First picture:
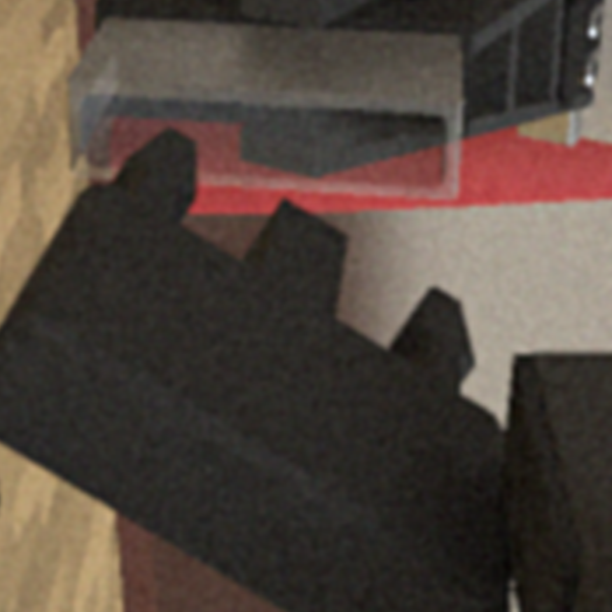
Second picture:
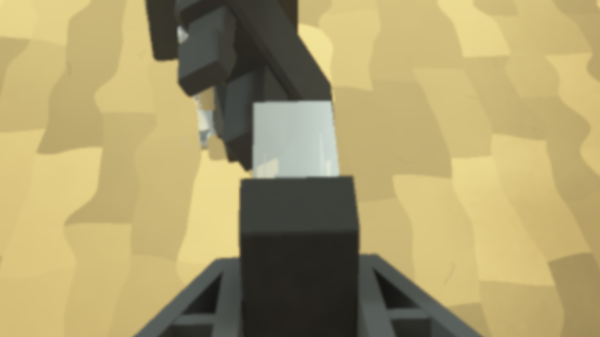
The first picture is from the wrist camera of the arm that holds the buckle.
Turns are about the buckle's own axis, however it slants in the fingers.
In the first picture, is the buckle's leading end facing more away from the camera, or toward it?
away

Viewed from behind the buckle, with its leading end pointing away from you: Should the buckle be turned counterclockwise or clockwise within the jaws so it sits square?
counterclockwise
